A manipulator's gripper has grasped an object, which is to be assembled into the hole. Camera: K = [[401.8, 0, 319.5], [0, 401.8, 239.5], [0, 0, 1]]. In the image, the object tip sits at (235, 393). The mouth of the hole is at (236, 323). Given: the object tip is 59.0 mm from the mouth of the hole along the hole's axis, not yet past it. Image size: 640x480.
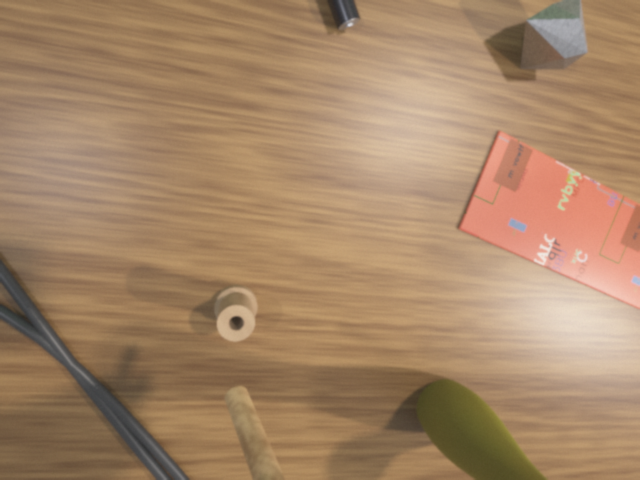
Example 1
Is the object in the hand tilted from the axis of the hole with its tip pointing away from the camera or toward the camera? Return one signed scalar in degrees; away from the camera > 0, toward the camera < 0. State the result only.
-18.2
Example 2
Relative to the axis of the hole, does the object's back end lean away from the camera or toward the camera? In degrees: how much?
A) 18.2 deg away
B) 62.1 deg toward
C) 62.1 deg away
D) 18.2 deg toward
A
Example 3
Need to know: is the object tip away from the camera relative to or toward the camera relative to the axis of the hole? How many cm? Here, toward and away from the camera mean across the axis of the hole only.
toward, 0.23 cm
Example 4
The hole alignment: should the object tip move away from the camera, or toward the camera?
away
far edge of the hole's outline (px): (236, 330)
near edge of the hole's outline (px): (236, 316)
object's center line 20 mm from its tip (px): (263, 466)
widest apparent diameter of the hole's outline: 15 px
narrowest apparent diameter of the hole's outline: 14 px
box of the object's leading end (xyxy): [227, 386, 243, 399]
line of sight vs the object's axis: 47.0 deg
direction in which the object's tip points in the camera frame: [-0.44, -0.40, 0.80]
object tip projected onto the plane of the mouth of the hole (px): (235, 317)
